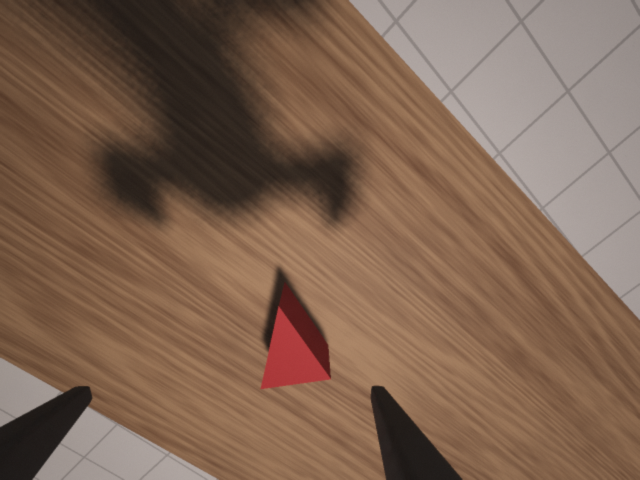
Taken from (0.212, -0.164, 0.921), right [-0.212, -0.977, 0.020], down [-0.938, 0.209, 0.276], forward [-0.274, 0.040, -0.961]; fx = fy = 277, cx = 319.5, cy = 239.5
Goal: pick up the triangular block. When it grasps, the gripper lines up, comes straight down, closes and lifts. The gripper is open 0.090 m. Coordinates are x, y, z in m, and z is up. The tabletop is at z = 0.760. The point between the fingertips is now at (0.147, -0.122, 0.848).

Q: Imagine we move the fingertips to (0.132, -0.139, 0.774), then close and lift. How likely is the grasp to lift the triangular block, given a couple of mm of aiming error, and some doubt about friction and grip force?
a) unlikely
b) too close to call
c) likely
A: c

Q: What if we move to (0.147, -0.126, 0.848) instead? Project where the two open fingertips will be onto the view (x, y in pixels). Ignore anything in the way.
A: (101, 390) and (381, 390)

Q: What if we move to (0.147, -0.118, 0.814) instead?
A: (141, 332) and (346, 333)

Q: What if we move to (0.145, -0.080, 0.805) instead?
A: (78, 340) and (267, 341)
